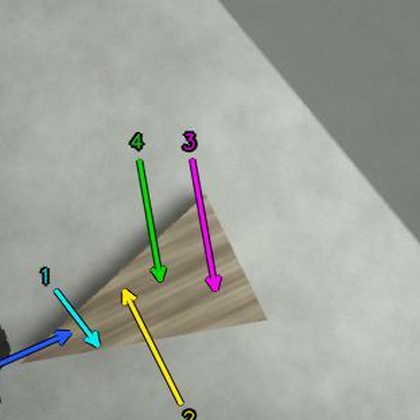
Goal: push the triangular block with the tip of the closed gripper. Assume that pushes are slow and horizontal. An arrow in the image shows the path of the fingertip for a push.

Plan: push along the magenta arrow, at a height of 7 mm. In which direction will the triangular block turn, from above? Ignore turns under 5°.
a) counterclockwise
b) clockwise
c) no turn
b
